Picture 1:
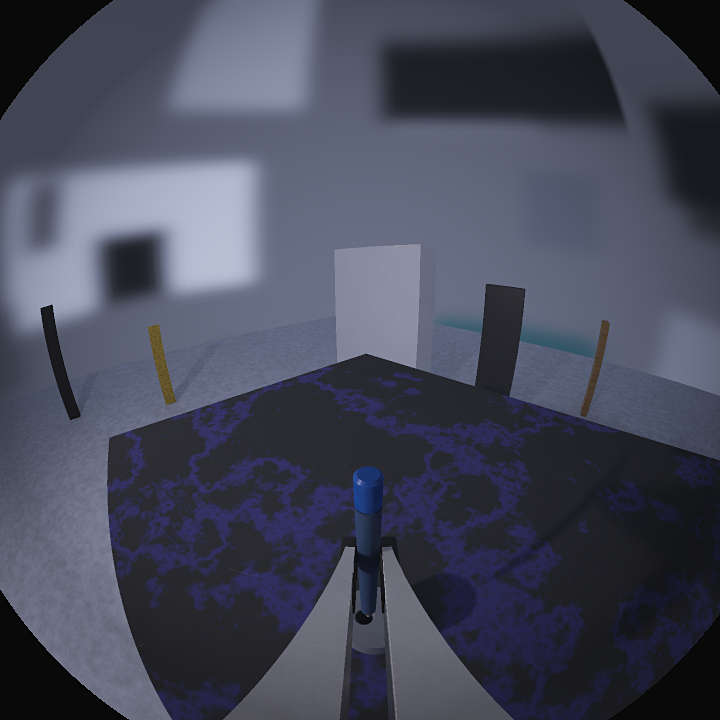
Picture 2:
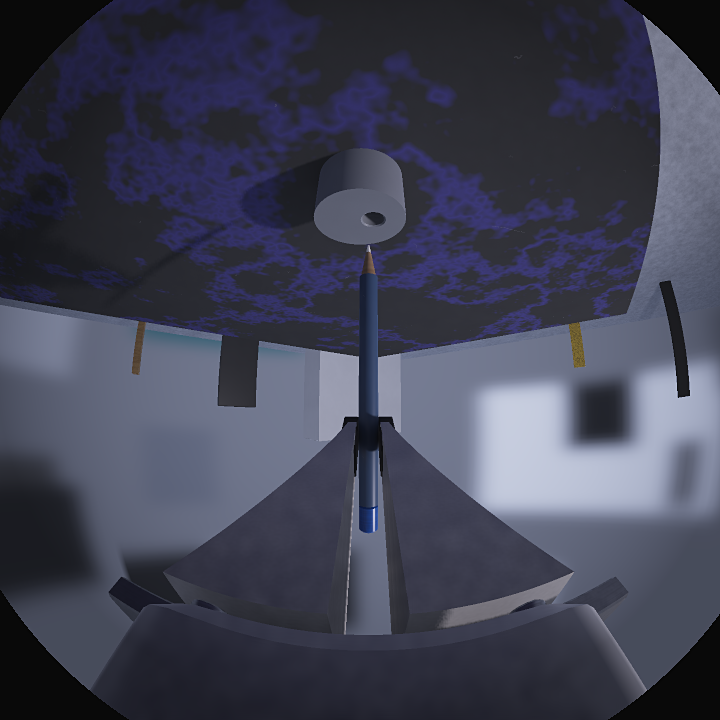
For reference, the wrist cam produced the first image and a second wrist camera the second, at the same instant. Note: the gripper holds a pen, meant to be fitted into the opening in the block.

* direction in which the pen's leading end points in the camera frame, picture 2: [0.00, -0.98, 0.18]
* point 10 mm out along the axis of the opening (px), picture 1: (364, 613)
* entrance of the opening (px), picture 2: (373, 219)
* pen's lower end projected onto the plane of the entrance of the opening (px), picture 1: (368, 624)
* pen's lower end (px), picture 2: (368, 245)
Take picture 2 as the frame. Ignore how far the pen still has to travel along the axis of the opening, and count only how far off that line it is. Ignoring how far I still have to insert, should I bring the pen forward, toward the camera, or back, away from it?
I should bring it back.
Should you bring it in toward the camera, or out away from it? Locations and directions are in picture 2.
Out away from it
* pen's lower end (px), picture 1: (368, 616)
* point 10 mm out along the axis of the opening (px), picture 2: (373, 233)
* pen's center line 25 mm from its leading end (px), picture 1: (368, 605)
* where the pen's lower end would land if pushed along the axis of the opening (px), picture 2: (368, 212)
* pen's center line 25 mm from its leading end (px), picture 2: (368, 289)
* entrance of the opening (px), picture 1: (364, 616)
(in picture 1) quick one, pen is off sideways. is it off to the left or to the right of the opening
to the right
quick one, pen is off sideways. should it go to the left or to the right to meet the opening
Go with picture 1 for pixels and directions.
to the left
